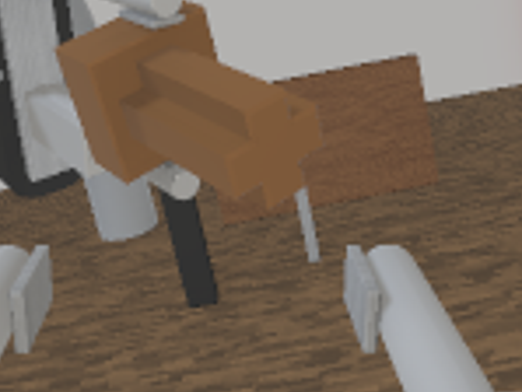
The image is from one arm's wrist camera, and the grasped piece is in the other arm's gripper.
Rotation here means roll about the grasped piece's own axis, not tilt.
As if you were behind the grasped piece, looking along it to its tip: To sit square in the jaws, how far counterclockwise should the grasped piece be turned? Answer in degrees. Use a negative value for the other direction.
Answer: 11.0

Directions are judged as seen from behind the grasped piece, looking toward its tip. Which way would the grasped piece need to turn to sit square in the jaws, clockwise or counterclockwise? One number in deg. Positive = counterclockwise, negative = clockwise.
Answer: 11.0

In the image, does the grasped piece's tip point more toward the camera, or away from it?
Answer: Toward
